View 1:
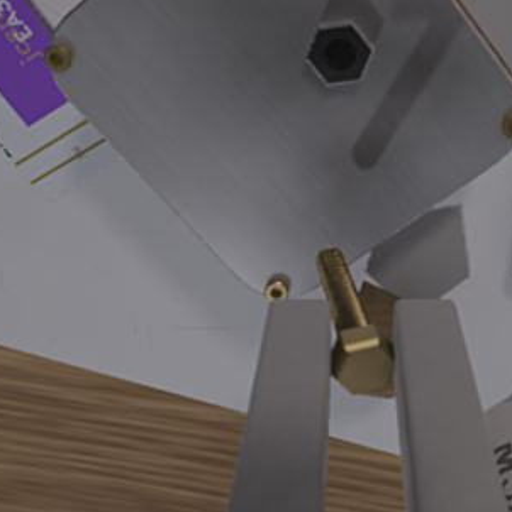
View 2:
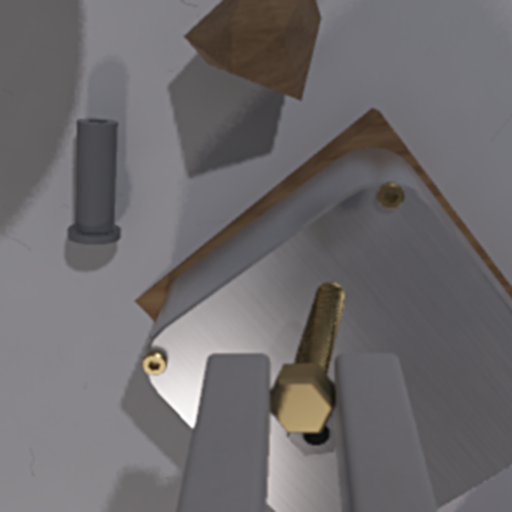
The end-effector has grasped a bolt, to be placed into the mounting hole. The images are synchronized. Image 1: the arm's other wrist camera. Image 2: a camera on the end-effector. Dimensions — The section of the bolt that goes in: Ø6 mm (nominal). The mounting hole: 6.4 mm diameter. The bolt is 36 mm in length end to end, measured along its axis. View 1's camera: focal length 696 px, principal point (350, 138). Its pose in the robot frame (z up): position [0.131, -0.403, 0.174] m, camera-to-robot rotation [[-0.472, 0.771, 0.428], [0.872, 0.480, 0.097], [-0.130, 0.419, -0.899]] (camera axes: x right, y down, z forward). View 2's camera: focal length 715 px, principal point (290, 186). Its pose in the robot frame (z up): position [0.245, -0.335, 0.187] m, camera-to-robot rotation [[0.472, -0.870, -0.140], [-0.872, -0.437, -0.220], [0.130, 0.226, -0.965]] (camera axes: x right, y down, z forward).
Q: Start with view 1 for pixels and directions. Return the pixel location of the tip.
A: (329, 259)
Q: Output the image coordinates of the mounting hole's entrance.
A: (340, 55)
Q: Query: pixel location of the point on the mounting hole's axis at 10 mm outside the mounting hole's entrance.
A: (339, 66)
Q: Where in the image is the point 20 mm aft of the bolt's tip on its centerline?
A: (347, 313)
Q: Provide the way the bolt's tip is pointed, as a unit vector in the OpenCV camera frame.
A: [-0.18, -0.32, 0.93]
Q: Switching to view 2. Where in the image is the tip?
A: (331, 295)
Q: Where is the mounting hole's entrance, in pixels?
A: (316, 433)
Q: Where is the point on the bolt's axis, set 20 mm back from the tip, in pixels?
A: (315, 350)
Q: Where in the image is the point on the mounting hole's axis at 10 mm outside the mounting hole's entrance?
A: (317, 464)
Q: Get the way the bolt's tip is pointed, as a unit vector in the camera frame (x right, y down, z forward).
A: [0.18, -0.33, 0.93]
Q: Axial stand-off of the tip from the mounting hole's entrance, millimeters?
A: 9.5 mm
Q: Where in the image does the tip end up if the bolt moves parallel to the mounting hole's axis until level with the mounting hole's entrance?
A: (328, 273)
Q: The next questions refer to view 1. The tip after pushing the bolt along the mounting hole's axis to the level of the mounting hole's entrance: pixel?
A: (331, 237)
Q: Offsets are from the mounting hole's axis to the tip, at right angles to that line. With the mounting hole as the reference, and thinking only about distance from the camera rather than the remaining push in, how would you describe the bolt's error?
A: Further from the camera than the target
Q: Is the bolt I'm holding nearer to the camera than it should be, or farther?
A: It's farther than it should be.
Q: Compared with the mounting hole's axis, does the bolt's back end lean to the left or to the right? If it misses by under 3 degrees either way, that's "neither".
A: right
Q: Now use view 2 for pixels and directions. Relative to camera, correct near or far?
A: Far
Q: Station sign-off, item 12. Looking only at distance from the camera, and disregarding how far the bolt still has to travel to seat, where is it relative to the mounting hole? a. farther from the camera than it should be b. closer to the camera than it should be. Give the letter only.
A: b
